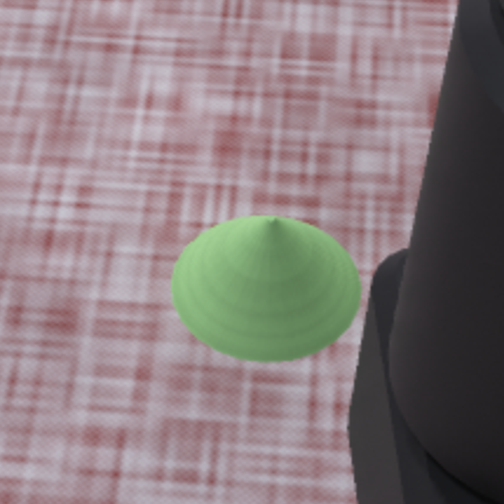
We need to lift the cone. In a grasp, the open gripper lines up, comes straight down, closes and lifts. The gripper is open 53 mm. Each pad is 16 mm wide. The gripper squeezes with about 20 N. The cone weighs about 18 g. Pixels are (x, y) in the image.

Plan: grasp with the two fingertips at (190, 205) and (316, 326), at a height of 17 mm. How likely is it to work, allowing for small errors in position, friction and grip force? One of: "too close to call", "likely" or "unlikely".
unlikely
